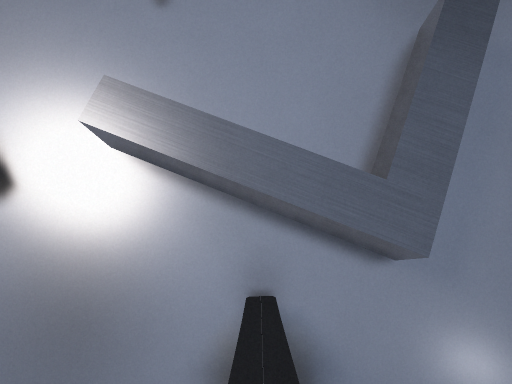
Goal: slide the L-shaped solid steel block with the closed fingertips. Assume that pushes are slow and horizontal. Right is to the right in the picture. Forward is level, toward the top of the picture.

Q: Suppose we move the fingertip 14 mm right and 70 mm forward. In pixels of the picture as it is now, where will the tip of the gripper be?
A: [288, 157]

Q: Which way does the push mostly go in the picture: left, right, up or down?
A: up

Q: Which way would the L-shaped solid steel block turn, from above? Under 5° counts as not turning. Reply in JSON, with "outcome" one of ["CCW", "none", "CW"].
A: {"outcome": "CW"}

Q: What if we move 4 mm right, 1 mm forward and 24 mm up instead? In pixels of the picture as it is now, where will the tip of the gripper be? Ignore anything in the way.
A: [270, 302]
